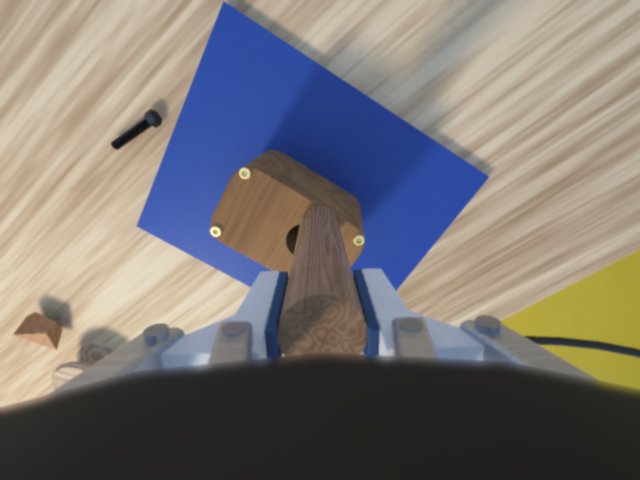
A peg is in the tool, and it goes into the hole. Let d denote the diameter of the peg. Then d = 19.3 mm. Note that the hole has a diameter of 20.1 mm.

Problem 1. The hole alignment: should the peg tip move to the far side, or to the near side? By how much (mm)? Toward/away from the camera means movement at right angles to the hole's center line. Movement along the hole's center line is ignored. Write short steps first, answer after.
Tip at [319, 224], hole at [304, 241]
Gap along the axis ≈ 2.5 mm
Pushed straight in, it lands at [319, 222]
Its miss has a component of 22.0 px to the near side
Scale that way ≈ 1.77 px/mm
Offset = 22.0 / 1.77 = 12.4 mm
So: far side, 12.4 mm
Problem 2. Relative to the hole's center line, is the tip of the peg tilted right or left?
left
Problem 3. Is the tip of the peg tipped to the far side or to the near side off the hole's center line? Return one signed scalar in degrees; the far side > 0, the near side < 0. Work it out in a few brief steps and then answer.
Tip at [319, 224]
50 mm back along its center line: [320, 256]
If it were straight, that would be at [309, 271]
The difference has a component of 16.3 px to the near side
At about 2.42 px/mm, that's 16.3 / 2.42 = 6.7 mm
Its back end leans asin(6.7 / 50) = 8° that way, so its tip points to the far side
So: +8
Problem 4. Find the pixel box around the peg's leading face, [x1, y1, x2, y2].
[300, 205, 338, 242]
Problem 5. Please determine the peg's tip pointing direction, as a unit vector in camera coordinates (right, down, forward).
[-0.01, -0.28, 0.96]
